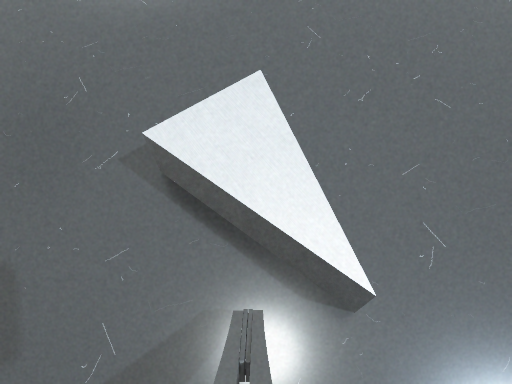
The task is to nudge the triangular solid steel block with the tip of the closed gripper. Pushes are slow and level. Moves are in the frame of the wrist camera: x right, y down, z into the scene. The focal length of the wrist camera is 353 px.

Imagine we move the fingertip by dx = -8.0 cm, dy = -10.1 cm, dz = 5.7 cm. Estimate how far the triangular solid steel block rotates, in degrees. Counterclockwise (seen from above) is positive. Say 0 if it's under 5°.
0

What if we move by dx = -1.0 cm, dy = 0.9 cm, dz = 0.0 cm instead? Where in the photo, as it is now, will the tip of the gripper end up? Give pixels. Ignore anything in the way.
(222, 340)

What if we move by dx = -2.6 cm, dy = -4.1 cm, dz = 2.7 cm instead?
(195, 211)

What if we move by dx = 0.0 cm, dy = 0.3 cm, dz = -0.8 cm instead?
(247, 332)

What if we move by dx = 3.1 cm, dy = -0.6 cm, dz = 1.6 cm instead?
(317, 291)
